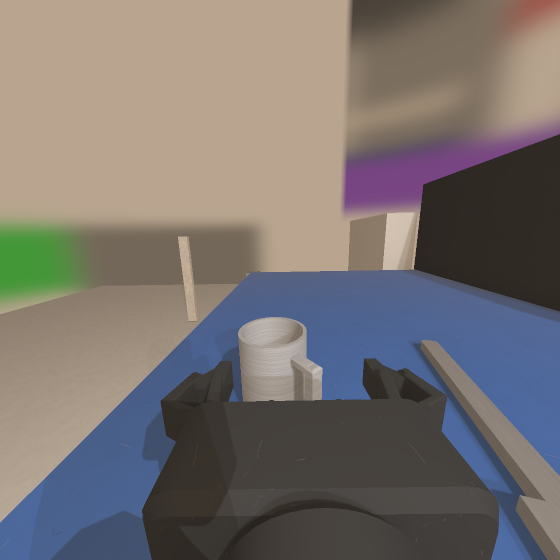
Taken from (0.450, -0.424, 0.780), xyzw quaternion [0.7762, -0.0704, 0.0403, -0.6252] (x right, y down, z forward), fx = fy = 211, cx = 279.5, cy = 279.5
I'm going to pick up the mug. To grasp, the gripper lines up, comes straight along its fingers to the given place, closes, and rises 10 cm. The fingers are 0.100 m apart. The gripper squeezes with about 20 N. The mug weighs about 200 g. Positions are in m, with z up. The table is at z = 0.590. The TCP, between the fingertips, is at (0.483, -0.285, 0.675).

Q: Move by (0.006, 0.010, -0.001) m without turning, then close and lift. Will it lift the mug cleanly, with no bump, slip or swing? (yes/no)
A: no
